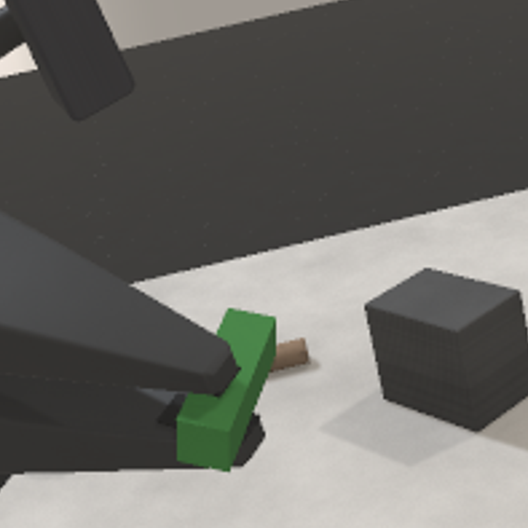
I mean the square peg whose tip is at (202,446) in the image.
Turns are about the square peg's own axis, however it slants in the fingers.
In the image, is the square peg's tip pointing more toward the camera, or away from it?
Toward

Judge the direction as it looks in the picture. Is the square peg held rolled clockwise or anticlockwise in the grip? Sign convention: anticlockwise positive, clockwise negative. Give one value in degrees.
-17

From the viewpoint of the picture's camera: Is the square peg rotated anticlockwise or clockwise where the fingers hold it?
Clockwise

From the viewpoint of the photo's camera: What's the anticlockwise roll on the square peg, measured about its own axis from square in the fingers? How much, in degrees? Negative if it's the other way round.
-17
